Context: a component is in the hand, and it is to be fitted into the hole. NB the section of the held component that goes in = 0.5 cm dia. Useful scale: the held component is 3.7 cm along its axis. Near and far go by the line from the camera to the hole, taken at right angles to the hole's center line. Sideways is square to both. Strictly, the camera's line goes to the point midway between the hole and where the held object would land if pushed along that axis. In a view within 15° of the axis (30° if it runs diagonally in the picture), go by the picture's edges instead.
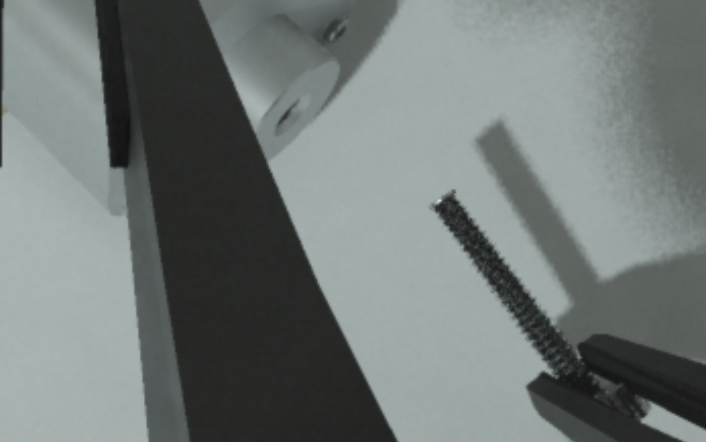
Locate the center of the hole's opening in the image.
(292, 115)

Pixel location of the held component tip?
(440, 197)

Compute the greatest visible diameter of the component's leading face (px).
33 px

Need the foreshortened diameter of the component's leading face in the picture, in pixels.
1 px

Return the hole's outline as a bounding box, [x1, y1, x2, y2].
[278, 99, 306, 130]

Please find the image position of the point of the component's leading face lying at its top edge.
(454, 188)

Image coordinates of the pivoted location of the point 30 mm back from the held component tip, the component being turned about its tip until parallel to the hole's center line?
(618, 351)

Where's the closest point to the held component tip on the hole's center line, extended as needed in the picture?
(415, 224)

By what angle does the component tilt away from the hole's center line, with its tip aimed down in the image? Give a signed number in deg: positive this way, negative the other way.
-13

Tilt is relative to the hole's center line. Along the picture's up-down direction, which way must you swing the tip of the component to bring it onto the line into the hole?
Downward

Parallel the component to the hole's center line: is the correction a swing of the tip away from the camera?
yes

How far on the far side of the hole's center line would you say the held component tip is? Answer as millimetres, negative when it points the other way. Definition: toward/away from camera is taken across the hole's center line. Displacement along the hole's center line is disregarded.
1

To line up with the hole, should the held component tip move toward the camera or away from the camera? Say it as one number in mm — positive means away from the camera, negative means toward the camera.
-1

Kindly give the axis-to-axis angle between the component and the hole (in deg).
15°
